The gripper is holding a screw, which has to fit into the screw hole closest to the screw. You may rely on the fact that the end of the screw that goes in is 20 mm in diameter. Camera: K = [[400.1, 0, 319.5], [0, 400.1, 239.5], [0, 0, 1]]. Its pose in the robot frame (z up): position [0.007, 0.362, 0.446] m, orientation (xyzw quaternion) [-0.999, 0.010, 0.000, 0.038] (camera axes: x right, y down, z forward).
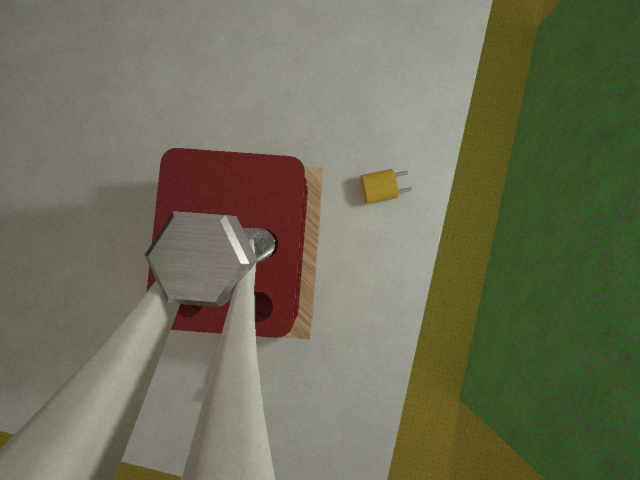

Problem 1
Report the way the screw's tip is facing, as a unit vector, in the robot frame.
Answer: [0.04, 0.11, -0.99]
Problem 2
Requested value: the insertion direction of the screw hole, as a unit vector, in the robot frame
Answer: [0.00, 0.00, -1.00]
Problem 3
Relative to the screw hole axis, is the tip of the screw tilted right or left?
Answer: right
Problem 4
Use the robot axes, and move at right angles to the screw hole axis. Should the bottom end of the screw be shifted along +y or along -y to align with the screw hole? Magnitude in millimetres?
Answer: 2.7 mm +y
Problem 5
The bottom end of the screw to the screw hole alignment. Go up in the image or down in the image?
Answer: up
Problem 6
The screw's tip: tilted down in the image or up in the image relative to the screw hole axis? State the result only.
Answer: up
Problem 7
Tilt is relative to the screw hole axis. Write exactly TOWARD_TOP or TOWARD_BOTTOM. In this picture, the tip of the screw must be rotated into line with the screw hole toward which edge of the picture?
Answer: TOWARD_BOTTOM
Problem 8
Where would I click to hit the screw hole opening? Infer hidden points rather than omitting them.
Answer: x=263, y=243
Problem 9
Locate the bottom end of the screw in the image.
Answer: x=259, y=244
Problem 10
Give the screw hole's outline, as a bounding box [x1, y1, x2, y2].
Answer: [248, 229, 278, 259]
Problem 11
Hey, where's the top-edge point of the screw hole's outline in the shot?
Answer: x=263, y=229
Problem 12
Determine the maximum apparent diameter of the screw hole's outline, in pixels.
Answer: 30
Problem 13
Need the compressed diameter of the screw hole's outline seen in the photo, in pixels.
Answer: 30
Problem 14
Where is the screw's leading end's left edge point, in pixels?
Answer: x=245, y=244
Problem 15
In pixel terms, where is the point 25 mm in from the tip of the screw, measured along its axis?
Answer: x=251, y=246
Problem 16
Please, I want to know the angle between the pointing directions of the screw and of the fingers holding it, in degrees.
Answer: 33
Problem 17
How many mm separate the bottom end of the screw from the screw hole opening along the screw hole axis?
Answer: Can't tell exactly when looking along the axis: probably 22 to 52 mm. A look from the side would settle it.
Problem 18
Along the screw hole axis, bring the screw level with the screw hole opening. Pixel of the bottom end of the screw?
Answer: x=267, y=247
